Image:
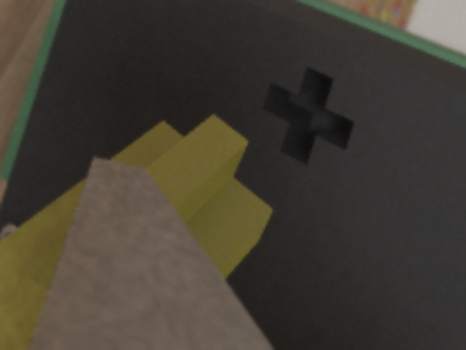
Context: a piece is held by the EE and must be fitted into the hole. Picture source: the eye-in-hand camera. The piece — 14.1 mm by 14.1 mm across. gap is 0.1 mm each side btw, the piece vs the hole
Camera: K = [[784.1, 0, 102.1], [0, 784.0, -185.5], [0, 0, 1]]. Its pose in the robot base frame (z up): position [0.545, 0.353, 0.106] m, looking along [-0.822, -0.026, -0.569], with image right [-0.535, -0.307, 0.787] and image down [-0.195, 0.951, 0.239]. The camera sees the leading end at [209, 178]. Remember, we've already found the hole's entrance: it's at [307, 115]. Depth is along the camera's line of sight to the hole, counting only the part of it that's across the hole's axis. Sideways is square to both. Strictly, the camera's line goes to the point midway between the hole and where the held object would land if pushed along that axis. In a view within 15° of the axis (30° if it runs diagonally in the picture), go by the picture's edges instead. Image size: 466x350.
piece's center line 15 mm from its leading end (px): [123, 256]
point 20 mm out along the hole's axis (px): [261, 132]
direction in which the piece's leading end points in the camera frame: [0.62, -0.11, 0.77]
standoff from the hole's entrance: 49.3 mm
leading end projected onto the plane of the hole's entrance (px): [341, 120]
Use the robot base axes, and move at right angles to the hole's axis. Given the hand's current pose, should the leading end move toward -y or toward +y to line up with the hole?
+y
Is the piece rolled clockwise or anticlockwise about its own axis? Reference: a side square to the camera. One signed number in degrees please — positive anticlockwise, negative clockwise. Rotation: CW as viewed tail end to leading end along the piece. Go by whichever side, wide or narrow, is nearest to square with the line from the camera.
18
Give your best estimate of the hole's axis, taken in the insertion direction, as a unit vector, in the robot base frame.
[-1.00, 0.00, 0.00]
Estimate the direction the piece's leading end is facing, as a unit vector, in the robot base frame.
[-0.95, -0.32, 0.02]
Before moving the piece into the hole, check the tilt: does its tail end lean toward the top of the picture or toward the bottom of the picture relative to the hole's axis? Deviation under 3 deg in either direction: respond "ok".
down
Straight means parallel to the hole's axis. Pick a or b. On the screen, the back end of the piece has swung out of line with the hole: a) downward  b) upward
a
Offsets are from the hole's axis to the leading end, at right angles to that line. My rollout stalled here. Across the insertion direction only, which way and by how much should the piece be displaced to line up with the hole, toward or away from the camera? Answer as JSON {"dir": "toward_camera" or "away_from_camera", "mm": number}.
{"dir": "away_from_camera", "mm": 4.9}
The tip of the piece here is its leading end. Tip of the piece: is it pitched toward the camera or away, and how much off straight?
Toward, 14°
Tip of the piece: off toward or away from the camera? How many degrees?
Toward, 14°
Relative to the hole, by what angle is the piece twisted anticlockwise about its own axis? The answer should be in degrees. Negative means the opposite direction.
-11
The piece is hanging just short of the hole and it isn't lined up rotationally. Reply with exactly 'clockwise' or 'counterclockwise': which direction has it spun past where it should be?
clockwise
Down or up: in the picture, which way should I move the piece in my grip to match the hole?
up
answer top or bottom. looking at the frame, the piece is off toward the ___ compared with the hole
bottom
